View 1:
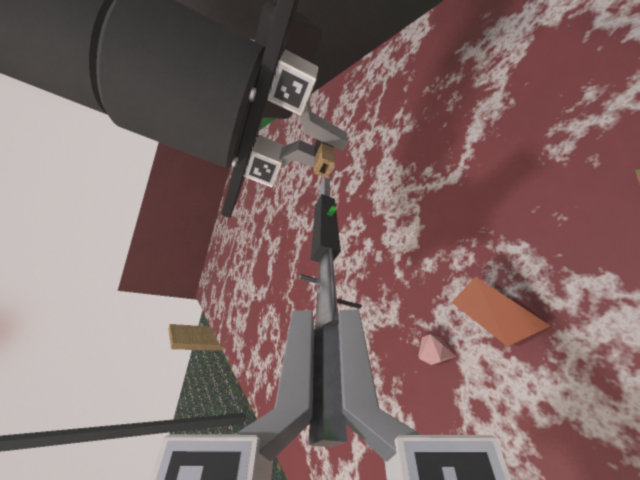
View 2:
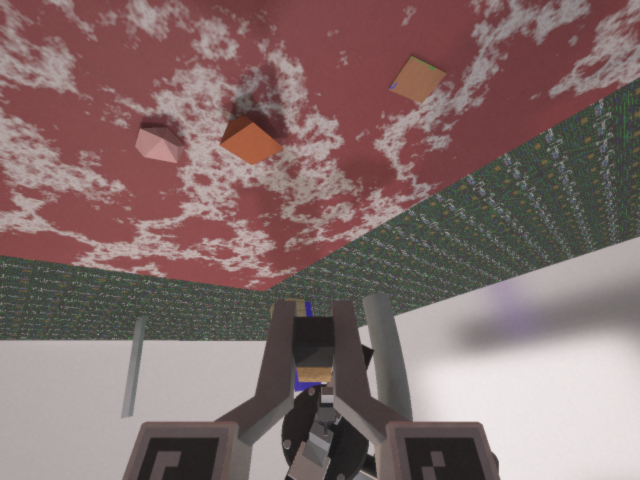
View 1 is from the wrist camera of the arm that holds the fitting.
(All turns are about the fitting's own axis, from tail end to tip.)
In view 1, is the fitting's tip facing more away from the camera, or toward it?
Away
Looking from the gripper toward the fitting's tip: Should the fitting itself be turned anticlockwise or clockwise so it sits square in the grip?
Anticlockwise
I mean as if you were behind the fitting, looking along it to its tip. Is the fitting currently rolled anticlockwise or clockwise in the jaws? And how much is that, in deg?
27 degrees clockwise
